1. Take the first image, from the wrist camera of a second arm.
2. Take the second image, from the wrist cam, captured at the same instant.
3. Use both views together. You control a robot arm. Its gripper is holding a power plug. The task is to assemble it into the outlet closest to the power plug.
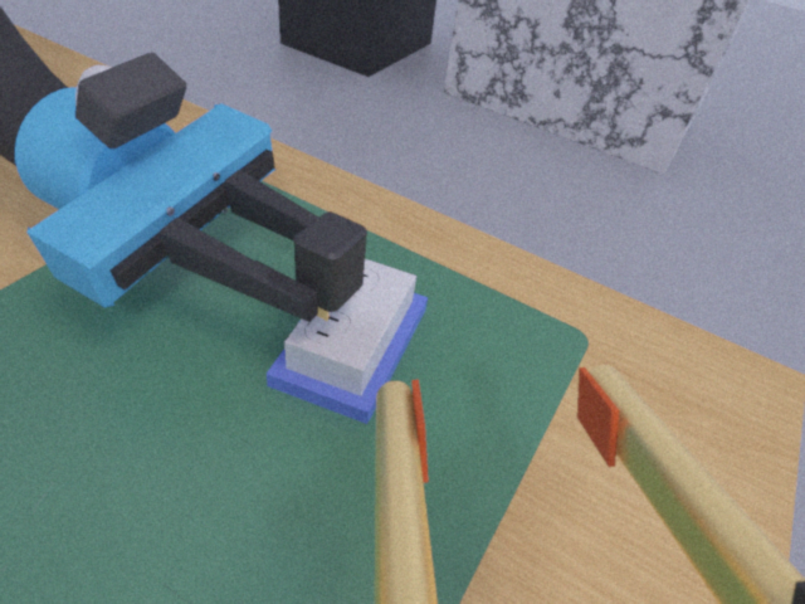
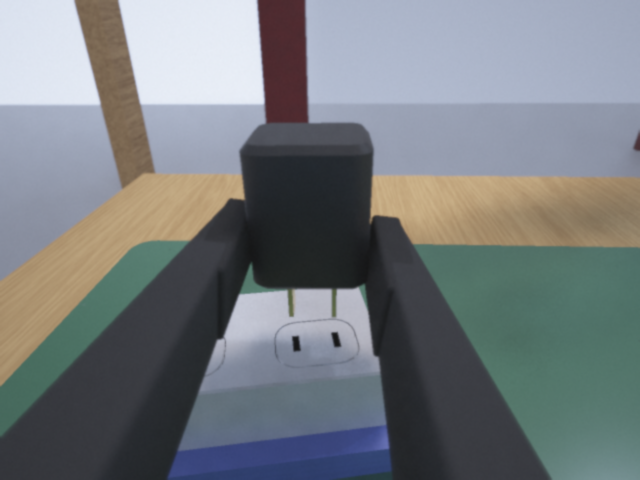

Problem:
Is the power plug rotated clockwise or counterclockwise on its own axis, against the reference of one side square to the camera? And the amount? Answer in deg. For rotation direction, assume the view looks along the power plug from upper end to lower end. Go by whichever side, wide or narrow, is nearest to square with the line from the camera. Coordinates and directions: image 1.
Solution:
clockwise, 34°

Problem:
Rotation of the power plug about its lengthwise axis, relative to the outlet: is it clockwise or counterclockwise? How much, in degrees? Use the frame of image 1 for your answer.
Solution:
clockwise, 9°
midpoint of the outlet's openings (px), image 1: (327, 326)
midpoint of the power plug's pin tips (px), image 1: (329, 311)
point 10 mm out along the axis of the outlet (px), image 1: (328, 313)
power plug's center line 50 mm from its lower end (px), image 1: (331, 238)
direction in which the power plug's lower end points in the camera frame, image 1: [-0.12, 0.71, 0.69]
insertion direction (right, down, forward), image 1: [-0.12, 0.71, 0.69]
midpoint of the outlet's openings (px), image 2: (316, 341)
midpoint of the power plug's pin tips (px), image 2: (313, 311)
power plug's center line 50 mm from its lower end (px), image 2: (308, 149)
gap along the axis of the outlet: 11.4 mm
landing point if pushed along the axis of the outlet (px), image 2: (314, 340)
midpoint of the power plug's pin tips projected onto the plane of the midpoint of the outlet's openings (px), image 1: (329, 325)

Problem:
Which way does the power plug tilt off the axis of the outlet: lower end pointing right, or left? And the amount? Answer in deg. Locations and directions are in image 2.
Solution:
0°
